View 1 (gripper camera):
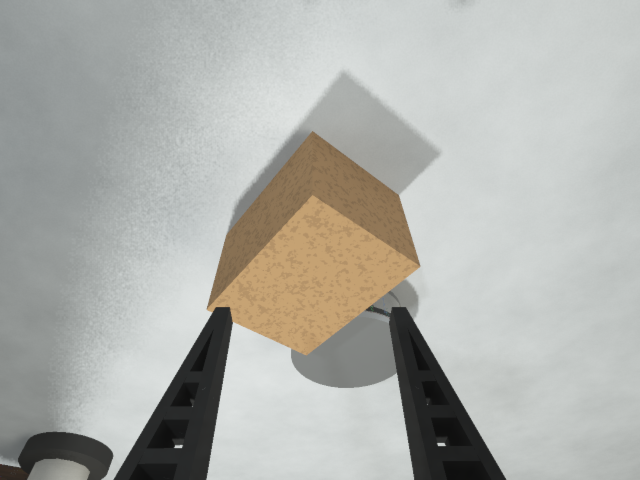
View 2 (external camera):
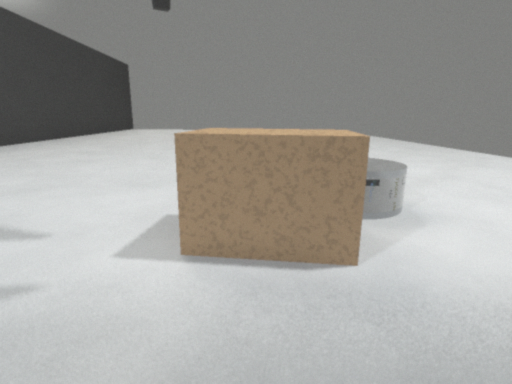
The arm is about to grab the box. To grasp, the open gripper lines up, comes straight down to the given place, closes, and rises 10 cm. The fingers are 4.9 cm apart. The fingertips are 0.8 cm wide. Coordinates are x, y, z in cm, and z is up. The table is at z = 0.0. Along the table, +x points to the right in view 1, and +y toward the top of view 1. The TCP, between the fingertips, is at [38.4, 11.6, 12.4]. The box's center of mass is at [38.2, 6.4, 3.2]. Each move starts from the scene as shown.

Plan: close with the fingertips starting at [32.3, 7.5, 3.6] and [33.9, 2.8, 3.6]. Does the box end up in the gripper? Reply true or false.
false

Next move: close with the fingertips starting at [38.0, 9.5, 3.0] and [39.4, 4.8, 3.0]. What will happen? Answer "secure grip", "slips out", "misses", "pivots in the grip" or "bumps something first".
bumps something first
